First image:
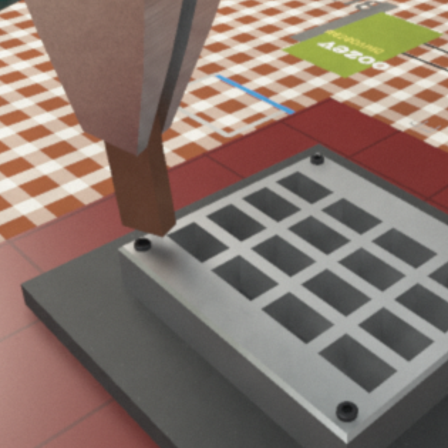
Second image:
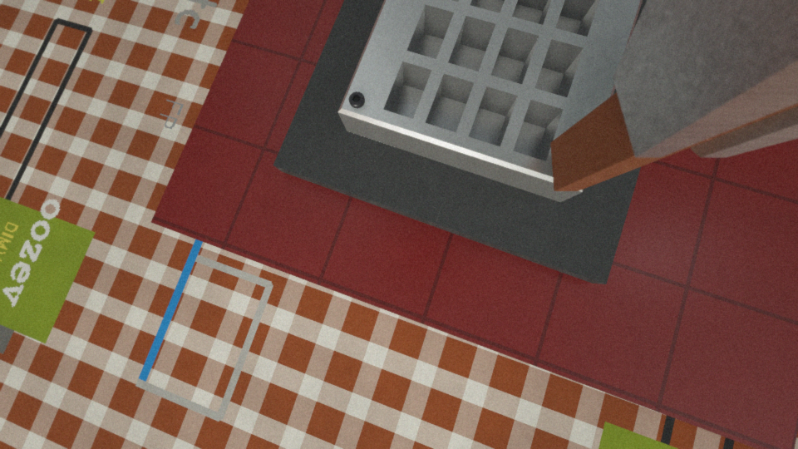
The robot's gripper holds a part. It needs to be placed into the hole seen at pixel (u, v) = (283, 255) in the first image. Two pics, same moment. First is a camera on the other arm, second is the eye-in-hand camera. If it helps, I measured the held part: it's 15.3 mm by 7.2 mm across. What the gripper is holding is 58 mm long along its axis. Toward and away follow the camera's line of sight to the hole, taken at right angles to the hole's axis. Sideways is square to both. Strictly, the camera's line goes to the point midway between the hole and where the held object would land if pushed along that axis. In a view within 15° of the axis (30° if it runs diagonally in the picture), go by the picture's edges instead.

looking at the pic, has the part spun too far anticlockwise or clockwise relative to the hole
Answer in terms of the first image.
anticlockwise
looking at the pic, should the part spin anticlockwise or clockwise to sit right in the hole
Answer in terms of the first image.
clockwise
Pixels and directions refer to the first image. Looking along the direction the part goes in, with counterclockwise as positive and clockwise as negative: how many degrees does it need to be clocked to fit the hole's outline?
-21°
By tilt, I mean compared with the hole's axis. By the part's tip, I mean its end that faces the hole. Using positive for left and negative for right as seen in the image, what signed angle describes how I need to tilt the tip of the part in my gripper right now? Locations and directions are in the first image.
3°
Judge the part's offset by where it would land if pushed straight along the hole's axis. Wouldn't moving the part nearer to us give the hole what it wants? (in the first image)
Yes
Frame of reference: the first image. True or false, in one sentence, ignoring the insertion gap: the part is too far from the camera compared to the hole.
True, it is too far from the camera.
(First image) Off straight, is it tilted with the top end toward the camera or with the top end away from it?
Top toward
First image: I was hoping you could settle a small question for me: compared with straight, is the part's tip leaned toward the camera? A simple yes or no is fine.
No
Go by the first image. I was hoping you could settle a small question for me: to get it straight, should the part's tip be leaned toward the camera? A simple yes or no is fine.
Yes
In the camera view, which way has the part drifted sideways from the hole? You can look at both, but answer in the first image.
To the left
